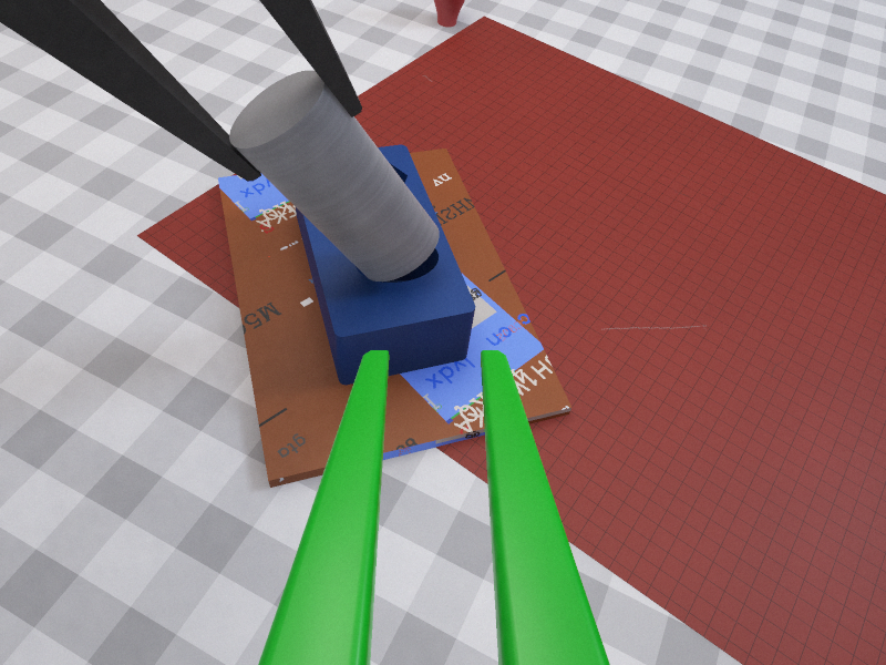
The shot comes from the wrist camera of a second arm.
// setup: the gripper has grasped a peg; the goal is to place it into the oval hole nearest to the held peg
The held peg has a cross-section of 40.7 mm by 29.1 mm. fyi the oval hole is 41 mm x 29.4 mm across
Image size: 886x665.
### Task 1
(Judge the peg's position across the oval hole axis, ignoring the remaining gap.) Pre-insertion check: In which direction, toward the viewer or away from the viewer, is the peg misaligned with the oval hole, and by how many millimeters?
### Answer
Toward the viewer, 6.1 mm

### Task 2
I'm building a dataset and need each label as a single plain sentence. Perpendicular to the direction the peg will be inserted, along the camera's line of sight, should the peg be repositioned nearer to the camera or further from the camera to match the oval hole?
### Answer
It should be repositioned further from the camera.

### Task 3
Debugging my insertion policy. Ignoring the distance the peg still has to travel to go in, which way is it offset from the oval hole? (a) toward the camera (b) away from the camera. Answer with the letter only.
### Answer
a

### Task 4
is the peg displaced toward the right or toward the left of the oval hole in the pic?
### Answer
toward the right

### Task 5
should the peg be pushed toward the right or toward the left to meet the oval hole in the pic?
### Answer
toward the left

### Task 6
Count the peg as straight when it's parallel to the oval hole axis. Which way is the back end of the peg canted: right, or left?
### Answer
It's canted left.

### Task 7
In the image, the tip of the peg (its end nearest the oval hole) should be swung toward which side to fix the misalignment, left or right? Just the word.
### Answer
left

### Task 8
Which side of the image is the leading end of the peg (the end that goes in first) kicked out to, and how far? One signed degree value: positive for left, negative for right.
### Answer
-29°

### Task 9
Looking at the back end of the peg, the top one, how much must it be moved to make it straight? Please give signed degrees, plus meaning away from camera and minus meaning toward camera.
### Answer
+9°
